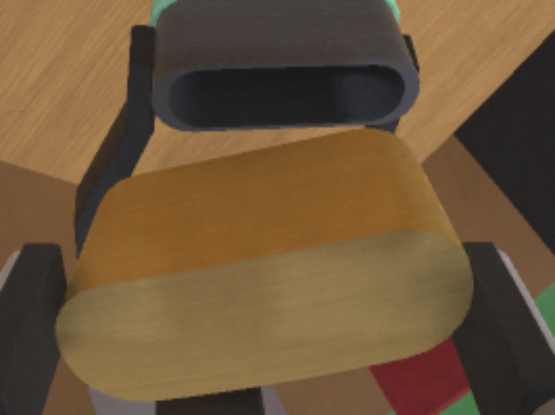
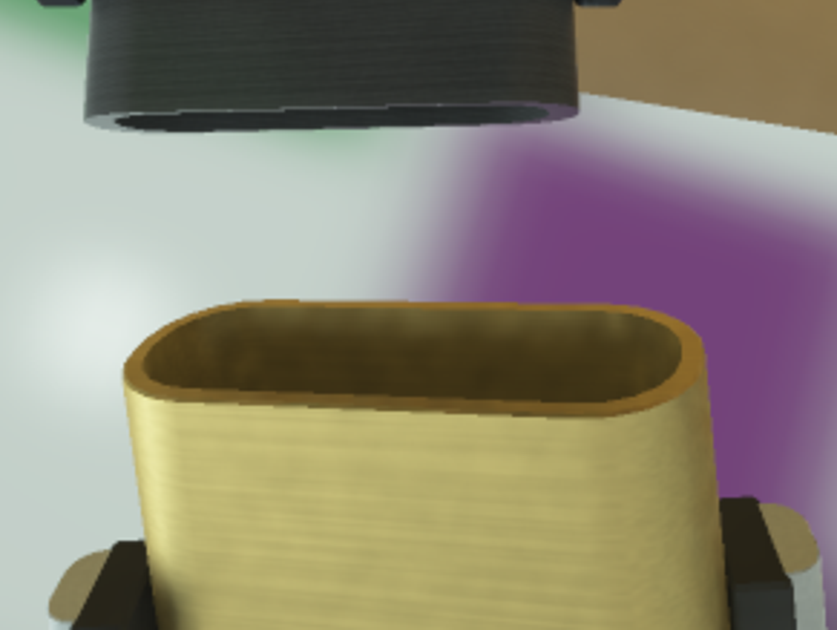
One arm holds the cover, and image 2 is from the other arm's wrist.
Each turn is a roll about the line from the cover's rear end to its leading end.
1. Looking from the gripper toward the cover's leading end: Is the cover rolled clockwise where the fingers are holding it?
no
